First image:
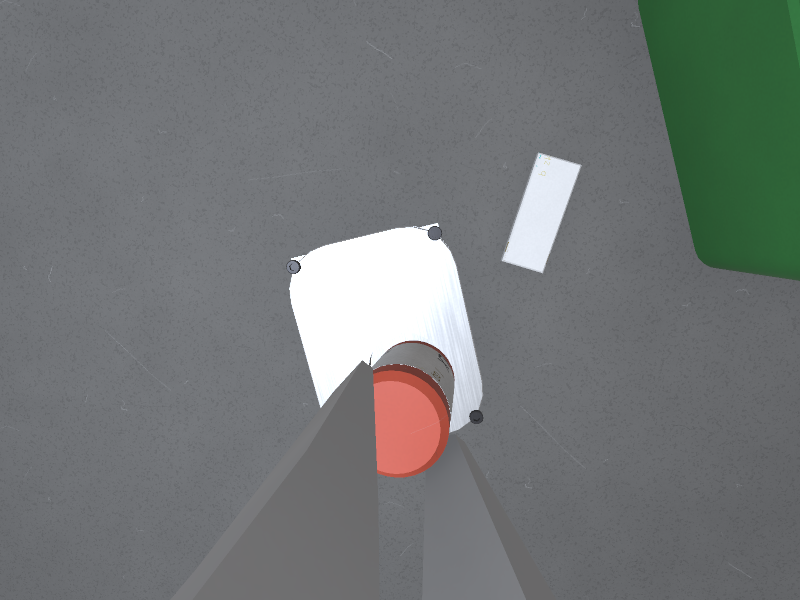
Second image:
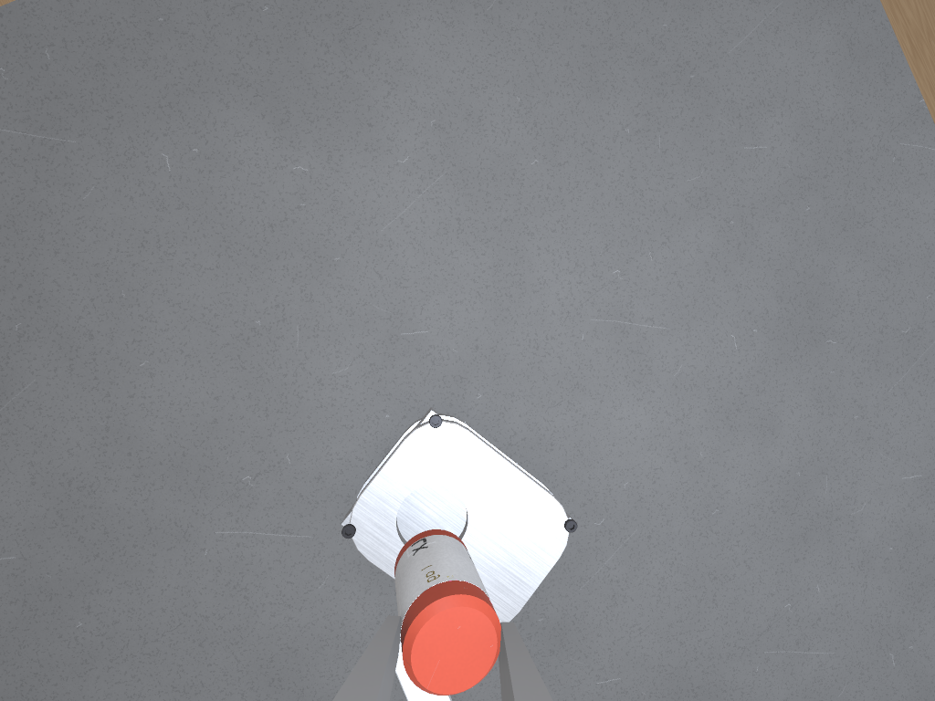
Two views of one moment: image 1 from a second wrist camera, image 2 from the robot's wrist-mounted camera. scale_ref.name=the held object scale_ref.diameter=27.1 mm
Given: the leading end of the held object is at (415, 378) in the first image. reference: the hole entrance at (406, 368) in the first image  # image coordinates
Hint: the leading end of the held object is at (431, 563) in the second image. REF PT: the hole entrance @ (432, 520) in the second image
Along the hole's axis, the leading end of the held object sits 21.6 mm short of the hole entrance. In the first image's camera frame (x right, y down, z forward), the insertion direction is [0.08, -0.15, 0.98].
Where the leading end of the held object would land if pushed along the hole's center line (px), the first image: (417, 358)
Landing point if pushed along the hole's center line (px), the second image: (430, 536)
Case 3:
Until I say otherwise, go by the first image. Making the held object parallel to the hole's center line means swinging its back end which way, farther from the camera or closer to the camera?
Farther
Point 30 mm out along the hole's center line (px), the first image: (399, 400)
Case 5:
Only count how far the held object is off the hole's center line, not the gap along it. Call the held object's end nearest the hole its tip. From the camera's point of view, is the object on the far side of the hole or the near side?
The near side
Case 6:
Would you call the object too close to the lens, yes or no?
Yes
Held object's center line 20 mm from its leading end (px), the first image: (406, 397)
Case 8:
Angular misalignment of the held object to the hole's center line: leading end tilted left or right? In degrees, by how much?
5 deg right
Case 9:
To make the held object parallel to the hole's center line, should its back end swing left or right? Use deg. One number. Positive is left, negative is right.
-5
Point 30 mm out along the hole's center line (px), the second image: (435, 558)
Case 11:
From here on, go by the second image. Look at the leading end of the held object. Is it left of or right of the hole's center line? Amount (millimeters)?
1 mm left
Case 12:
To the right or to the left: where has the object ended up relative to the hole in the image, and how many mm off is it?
To the left, 1 mm
